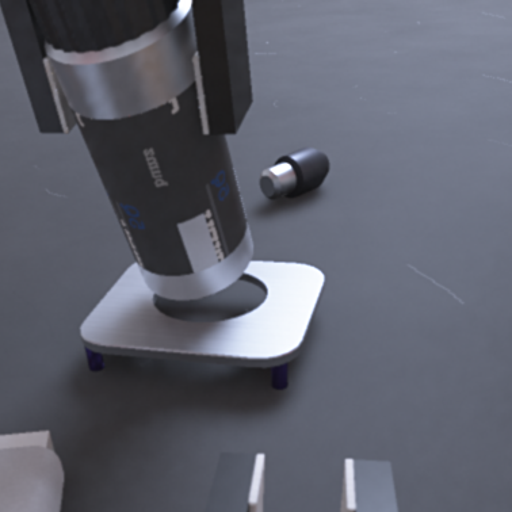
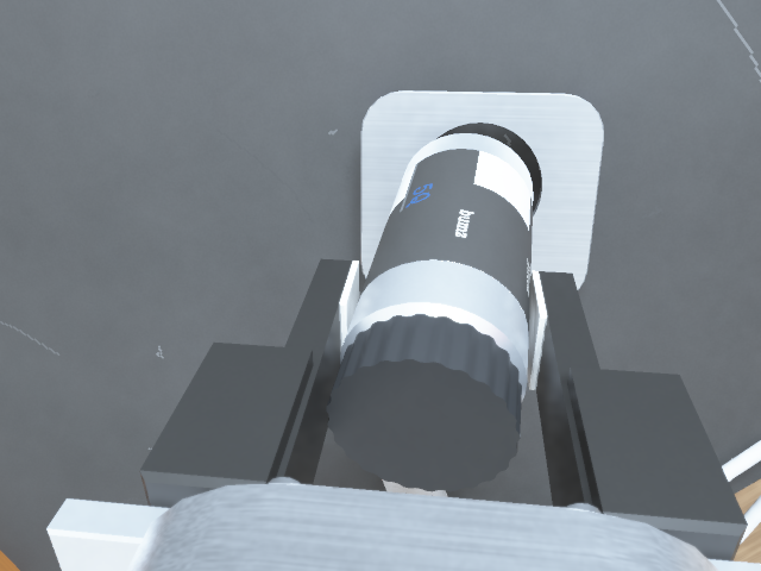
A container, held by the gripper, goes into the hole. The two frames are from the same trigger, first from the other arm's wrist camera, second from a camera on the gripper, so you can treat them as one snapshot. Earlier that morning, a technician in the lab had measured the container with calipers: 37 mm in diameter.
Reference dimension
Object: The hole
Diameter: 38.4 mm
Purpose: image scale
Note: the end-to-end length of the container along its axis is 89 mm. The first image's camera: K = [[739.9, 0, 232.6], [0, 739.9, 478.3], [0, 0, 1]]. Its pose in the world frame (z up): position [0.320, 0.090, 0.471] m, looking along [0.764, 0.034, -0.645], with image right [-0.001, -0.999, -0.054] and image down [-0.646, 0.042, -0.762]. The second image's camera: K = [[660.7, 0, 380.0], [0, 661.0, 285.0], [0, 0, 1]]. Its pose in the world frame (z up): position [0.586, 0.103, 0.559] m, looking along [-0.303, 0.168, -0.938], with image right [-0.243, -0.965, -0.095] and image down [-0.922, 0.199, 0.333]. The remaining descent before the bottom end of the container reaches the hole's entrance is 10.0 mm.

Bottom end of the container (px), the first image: (198, 263)
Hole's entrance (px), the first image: (210, 294)
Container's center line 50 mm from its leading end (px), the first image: (149, 119)
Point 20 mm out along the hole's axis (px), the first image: (205, 235)
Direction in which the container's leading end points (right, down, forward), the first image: [0.23, 0.54, 0.81]
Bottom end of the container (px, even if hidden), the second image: (466, 190)
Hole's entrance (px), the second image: (477, 188)
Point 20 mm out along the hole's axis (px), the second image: (480, 202)
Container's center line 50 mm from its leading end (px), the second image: (446, 297)
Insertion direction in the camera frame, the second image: [0.09, -0.33, 0.94]
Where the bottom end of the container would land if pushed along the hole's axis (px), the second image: (465, 184)
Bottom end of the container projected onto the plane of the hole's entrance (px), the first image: (201, 292)
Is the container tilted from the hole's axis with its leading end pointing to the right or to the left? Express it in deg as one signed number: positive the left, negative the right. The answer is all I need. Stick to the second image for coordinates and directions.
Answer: -6
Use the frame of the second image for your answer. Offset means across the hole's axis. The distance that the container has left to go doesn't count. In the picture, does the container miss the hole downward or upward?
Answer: It misses upward in the picture.
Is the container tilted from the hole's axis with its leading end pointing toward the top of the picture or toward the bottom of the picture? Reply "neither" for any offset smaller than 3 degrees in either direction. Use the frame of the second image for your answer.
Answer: Up
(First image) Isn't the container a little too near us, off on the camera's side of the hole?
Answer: No
